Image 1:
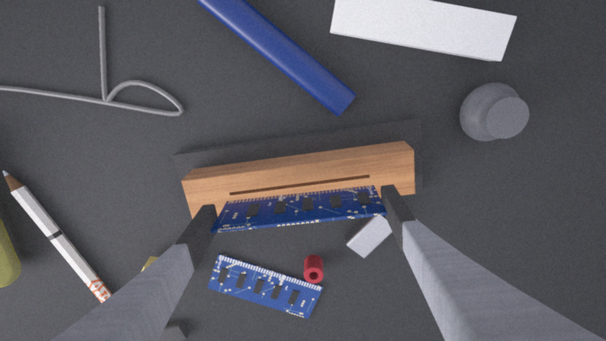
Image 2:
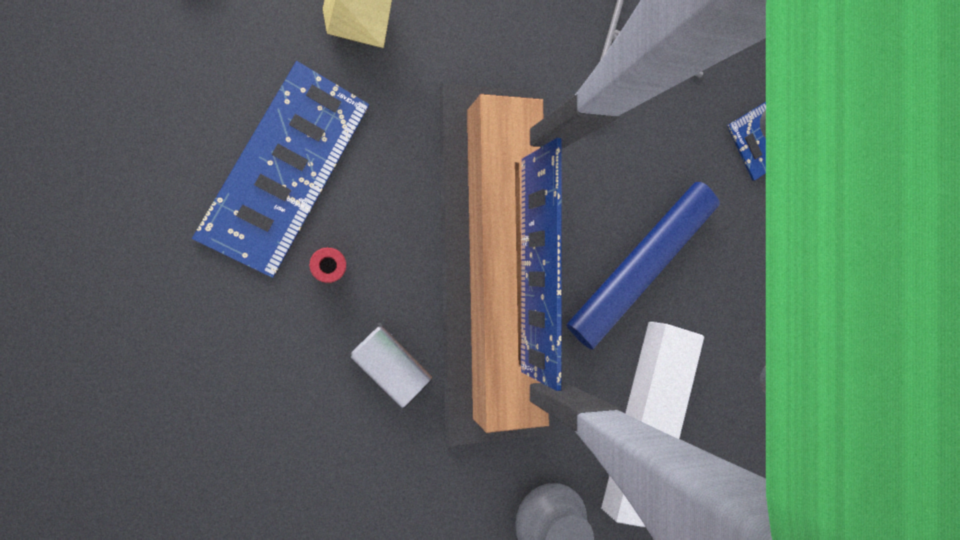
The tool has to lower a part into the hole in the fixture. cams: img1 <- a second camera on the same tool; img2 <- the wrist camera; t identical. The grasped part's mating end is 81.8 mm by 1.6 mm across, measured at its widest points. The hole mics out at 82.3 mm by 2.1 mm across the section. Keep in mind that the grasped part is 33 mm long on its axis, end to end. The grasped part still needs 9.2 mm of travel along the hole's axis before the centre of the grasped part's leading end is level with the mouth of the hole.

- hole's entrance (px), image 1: [298, 185]
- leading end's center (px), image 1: [299, 194]
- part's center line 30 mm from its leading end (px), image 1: [297, 220]
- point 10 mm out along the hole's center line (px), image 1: [298, 192]
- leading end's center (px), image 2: [523, 265]
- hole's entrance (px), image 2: [518, 264]
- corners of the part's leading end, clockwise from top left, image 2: [521, 163], [525, 164], [524, 367], [521, 367]
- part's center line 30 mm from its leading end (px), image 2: [556, 264]
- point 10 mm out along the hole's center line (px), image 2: [528, 264]
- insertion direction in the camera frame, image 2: [-0.28, 0.00, 0.96]
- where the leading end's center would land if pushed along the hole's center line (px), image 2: [514, 265]
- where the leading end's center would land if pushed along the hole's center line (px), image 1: [300, 187]
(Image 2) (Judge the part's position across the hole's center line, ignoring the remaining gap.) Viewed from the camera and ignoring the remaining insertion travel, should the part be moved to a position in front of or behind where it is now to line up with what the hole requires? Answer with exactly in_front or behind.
behind
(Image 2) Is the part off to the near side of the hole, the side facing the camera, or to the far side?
near
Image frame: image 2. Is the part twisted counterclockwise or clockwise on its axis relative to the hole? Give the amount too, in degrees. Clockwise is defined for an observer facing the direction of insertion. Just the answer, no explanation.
clockwise, 1 degree
